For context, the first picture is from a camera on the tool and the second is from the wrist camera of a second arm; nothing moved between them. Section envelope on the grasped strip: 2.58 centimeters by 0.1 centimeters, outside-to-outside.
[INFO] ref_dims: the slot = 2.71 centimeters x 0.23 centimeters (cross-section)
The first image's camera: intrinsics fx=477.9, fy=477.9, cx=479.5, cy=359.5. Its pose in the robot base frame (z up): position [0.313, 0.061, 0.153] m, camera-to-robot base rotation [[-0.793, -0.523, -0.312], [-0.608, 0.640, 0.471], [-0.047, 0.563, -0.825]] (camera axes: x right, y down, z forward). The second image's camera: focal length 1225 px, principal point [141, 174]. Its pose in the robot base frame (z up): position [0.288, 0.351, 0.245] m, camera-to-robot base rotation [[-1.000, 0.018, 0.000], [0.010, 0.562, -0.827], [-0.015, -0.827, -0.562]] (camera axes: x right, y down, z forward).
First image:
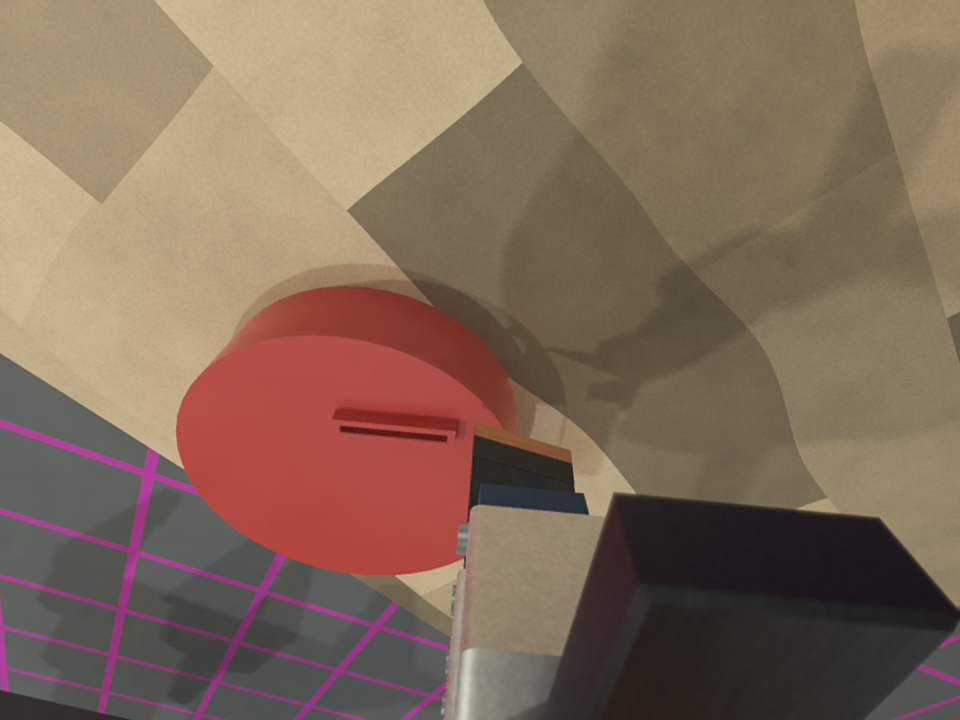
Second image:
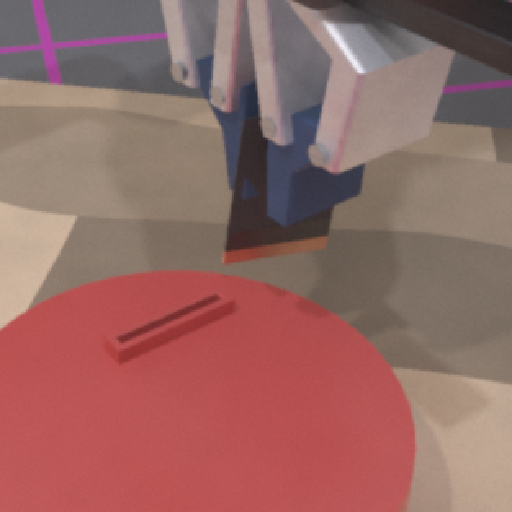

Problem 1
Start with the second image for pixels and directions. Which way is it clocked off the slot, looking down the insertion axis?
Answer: Clockwise
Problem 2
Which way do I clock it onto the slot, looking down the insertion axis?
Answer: Counterclockwise
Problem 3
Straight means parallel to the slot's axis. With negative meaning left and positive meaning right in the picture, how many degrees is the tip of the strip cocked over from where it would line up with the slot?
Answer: -4.7°
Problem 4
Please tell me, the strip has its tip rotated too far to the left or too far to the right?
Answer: Too far to the left.
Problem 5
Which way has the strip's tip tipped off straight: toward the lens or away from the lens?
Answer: Away from the lens, by 5.7°.
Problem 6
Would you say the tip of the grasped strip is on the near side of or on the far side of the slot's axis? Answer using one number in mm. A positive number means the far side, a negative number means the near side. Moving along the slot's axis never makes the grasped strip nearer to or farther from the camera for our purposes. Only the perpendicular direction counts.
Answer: 22.9
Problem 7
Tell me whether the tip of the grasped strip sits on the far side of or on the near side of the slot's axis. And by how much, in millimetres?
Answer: 22.9 mm to the far side
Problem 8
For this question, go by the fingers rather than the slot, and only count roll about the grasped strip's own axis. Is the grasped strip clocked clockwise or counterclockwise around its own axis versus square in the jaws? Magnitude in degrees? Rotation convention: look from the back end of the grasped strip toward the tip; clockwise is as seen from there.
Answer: 17.0 degrees clockwise
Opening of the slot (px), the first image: [393, 434]
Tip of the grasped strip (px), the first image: [523, 437]
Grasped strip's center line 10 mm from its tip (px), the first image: [524, 471]
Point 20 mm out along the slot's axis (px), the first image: [376, 498]
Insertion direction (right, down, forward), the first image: [0.05, -0.56, 0.83]
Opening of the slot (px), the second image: [170, 316]
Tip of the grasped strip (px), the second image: [274, 255]
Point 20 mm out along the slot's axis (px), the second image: [170, 246]
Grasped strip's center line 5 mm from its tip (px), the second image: [277, 239]
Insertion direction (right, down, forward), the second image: [0.01, 0.83, 0.56]
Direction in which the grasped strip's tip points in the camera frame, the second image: [-0.06, 0.76, 0.64]
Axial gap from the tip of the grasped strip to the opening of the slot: 0.8 mm
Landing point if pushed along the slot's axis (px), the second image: [274, 257]
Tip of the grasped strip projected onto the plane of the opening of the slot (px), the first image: [523, 435]
